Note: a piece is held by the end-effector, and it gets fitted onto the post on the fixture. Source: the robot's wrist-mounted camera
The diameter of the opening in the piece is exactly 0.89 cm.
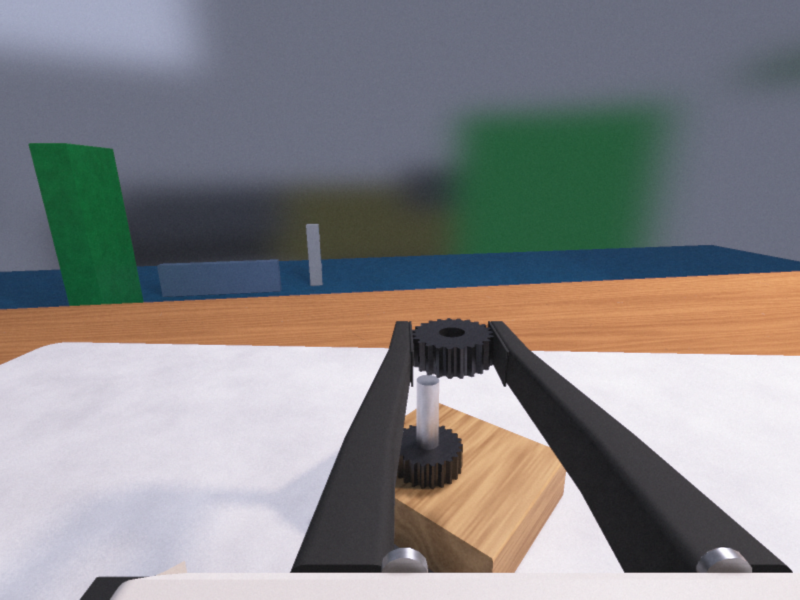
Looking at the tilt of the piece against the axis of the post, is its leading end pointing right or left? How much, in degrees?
Right, 2°
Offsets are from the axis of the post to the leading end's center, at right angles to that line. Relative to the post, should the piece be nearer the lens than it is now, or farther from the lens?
Farther
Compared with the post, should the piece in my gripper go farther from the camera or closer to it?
It should go farther from the camera.
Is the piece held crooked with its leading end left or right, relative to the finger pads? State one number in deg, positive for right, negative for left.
2
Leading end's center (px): x=452, y=359
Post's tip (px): x=427, y=380
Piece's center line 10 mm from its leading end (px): x=451, y=332
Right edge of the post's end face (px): x=439, y=380
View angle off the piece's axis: 64°
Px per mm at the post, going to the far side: 1.3
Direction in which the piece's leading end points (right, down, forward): [0.04, 0.95, 0.30]
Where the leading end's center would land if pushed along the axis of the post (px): x=451, y=392
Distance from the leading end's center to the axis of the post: 12 mm
